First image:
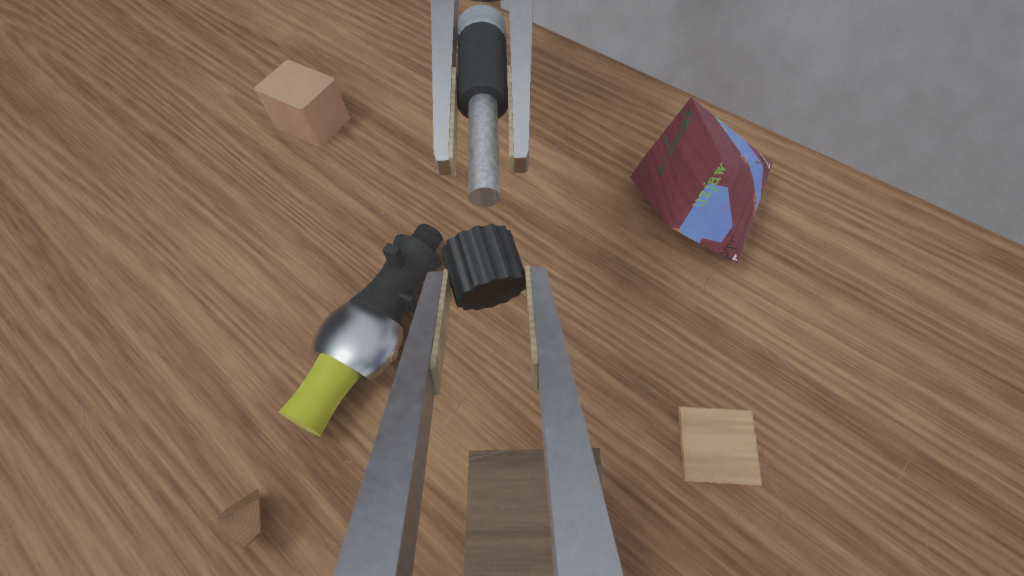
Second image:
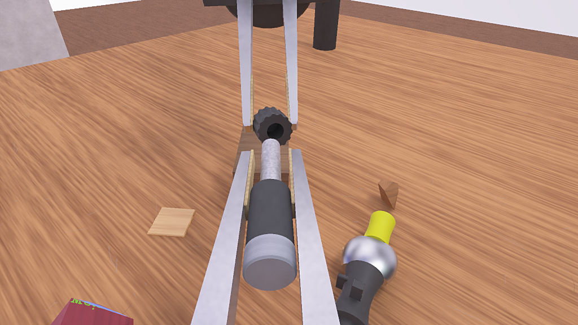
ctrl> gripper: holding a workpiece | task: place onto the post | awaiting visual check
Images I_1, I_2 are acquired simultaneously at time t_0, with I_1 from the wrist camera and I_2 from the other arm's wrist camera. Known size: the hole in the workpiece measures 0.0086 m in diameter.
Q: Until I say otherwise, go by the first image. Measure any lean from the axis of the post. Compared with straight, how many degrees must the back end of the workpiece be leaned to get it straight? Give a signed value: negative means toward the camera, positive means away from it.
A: -7°

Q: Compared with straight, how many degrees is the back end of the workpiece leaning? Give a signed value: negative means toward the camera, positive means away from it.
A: +7°

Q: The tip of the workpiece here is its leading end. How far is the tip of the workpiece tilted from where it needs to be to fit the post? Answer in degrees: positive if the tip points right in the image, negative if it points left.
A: -16°

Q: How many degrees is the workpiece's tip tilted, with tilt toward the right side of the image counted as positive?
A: -16°

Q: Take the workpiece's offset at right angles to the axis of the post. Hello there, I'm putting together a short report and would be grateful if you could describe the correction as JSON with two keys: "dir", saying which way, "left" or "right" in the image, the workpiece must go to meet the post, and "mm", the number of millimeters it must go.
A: {"dir": "right", "mm": 2.2}

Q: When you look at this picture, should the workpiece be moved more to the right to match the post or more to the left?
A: right
